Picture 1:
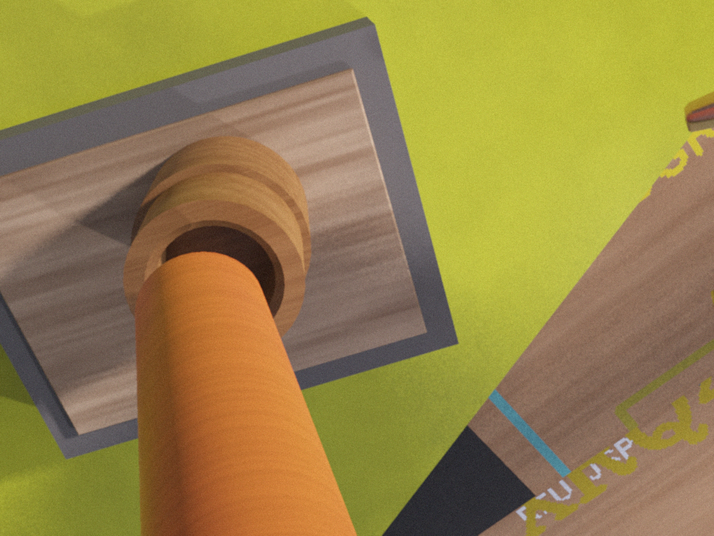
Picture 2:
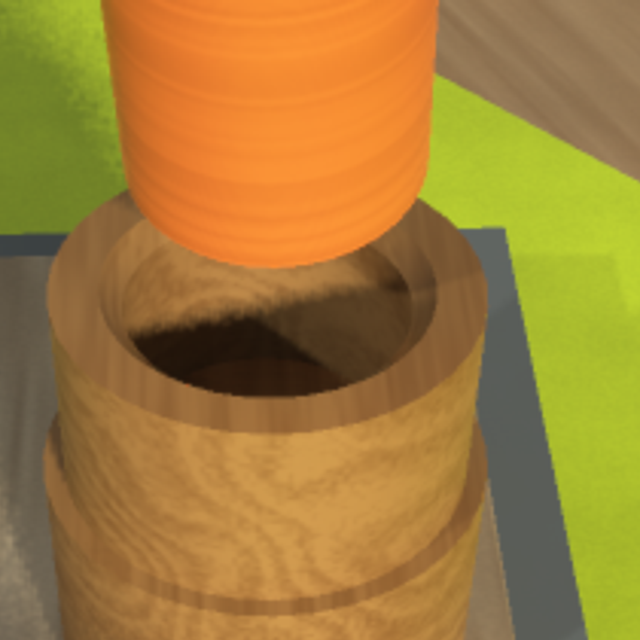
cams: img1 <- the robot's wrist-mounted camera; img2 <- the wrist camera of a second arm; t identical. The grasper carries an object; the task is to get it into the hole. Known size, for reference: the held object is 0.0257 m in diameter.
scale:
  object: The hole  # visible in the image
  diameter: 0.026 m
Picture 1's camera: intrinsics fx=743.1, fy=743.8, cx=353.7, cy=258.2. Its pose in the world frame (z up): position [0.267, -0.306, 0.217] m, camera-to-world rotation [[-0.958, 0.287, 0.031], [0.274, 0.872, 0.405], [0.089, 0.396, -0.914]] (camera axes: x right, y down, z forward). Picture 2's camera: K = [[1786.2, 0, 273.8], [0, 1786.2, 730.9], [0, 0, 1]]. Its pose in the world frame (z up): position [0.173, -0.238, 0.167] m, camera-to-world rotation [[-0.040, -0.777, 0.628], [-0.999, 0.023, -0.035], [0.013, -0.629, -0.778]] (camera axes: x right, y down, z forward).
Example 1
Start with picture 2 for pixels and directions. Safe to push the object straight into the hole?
No. Swing the object's back end 2.4° right and 10.4° farther from the camera, pivoting on its leading end. Move the object 1 mm left and 2 mm closer to the camera. Then push it straight in.
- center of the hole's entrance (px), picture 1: (215, 284)
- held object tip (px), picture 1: (201, 310)
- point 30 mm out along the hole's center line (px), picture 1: (201, 356)
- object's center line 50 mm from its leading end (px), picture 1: (232, 467)
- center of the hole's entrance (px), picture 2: (267, 286)
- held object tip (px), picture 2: (276, 151)
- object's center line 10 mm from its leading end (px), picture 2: (272, 55)
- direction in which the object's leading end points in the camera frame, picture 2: [0.03, 0.48, 0.88]
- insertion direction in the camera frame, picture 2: [-0.01, 0.63, 0.78]
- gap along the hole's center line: 12 mm
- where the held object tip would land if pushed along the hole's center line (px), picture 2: (274, 274)
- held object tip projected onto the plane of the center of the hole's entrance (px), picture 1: (206, 284)
